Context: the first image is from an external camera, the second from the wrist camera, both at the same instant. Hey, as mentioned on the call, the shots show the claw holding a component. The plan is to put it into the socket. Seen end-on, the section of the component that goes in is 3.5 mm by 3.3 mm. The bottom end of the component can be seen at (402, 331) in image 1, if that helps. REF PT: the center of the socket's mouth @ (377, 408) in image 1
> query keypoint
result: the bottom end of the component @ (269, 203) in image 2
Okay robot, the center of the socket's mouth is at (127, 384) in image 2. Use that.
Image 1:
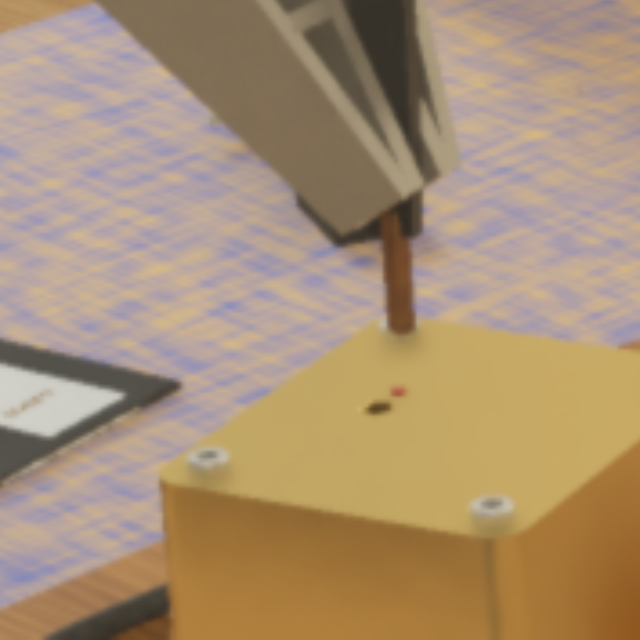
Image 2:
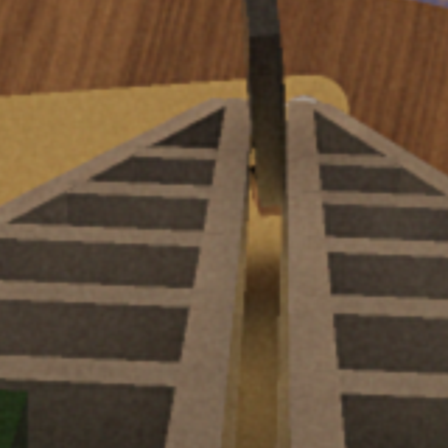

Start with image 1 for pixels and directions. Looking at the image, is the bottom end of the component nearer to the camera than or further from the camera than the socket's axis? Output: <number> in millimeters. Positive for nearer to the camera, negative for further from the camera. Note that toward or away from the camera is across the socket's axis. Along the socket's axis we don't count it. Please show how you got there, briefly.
Lower end at (402, 331), socket at (377, 408)
Gap along the axis ≈ 19.0 mm
Pushed straight in, it lands at (413, 481)
Its miss has a component of 75.9 px nearer to the camera
Scale that way ≈ 3.3 px/mm
Offset = 75.9 / 3.3 = 23.0 mm
Answer: +23.0
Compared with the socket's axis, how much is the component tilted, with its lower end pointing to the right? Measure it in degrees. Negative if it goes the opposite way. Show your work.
Lower end at (402, 331)
30 mm back along its center line: (387, 88)
If it were straight, that would be at (385, 89)
The difference has a component of 2.7 px to the right
At about 8.61 px/mm, that's 2.7 / 8.61 = 0.3 mm
Its tail end leans asin(0.3 / 30) = 1° that way, so its lower end points to the left
Answer: -1
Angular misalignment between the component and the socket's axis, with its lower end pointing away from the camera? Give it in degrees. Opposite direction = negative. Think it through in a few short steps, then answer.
If it were straight, the component would be seen about 68° from end-on
It's seen about 69° from end-on
Its tail end leans 69 - 68 = 1° further from the camera, so its lower end points nearer to the camera
Answer: -1
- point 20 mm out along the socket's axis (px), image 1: (366, 254)
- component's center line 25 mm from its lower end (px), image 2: (267, 146)
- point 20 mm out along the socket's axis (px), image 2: (113, 363)
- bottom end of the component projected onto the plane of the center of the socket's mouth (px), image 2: (267, 238)
